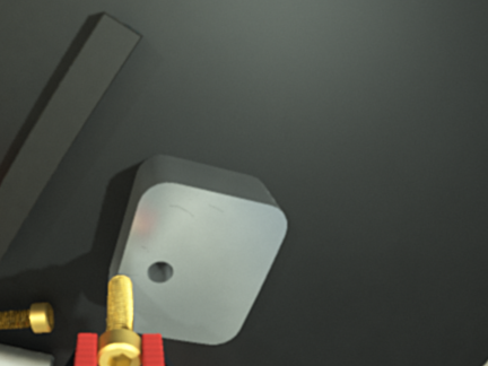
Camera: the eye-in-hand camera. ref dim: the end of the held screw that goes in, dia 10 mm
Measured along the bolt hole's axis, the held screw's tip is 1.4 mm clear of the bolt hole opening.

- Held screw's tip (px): [120, 284]
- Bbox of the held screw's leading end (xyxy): [109, 275, 131, 293]
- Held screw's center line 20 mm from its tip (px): [120, 314]
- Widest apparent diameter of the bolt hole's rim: 26 px
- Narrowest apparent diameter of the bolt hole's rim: 21 px
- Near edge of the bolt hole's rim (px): [159, 261]
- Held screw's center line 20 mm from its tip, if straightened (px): [119, 315]
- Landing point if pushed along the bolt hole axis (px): [120, 282]
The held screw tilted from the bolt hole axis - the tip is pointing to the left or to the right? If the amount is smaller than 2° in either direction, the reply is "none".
none
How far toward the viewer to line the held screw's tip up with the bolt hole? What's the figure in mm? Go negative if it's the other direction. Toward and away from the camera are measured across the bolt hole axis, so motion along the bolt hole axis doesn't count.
4
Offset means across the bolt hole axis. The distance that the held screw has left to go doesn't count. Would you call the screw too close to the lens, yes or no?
No
